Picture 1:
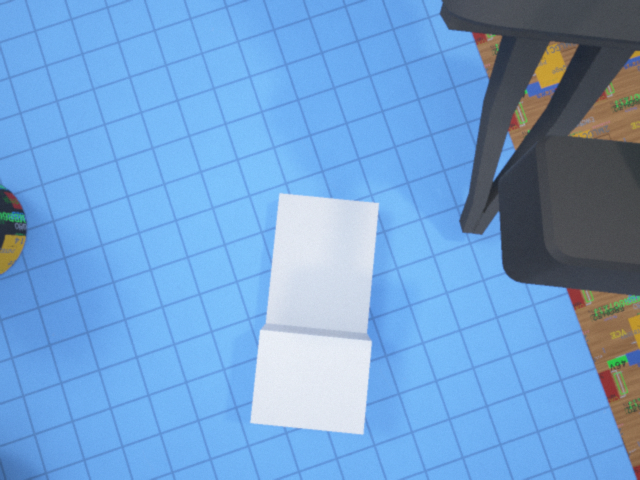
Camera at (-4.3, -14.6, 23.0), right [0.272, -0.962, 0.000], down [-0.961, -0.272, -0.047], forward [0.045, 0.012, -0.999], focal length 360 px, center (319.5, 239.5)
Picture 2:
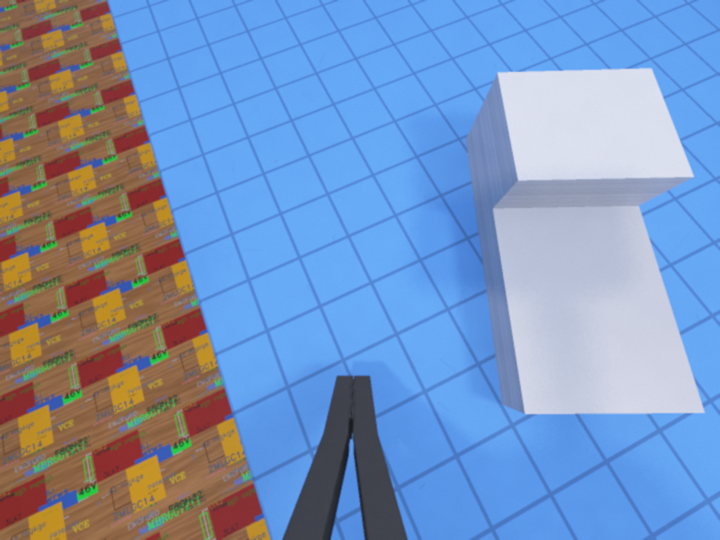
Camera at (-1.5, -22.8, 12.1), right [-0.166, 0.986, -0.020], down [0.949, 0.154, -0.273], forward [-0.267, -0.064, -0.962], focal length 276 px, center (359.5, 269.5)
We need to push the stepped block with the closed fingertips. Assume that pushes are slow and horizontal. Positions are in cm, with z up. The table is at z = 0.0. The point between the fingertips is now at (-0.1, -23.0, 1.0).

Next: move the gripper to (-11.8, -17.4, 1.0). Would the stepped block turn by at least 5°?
Yes.

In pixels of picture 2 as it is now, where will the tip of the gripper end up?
(513, 144)

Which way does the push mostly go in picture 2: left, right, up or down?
up

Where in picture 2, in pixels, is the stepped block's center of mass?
(562, 213)
